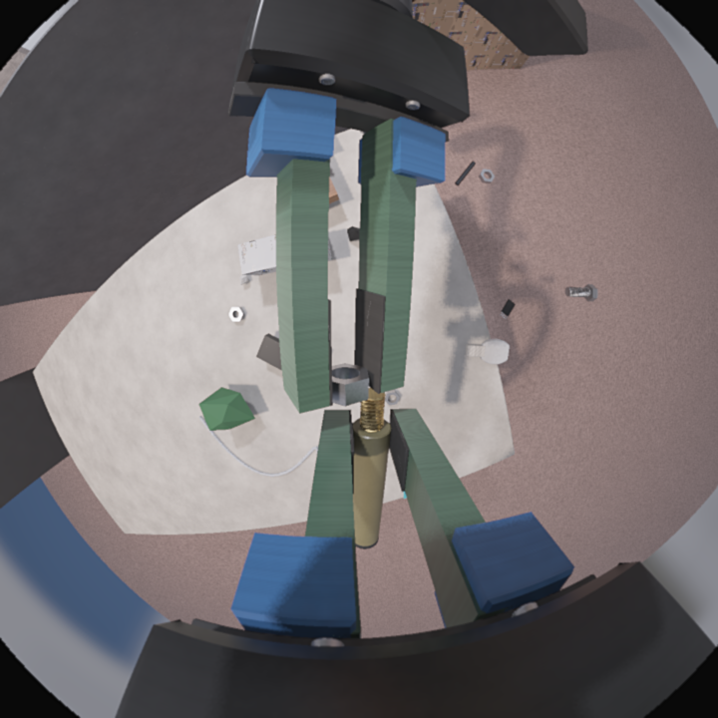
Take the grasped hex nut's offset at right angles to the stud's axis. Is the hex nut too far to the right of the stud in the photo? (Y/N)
N
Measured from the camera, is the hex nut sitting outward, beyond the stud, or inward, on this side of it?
Inward
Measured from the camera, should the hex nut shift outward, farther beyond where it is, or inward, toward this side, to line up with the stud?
Outward
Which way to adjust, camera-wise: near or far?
Far.
